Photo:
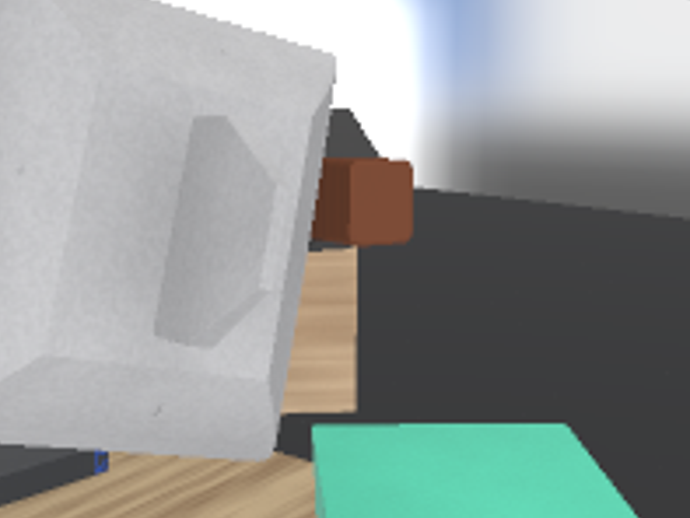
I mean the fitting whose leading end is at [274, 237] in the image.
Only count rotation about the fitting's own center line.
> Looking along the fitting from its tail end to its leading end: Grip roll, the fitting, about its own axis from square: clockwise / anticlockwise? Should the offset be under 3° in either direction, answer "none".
Anticlockwise

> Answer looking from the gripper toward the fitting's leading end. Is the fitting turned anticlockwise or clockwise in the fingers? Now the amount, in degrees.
12° anticlockwise

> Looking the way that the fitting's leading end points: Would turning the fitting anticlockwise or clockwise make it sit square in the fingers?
Clockwise

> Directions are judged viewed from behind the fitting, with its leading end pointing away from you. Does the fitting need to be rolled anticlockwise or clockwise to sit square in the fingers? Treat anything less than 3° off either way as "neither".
Clockwise
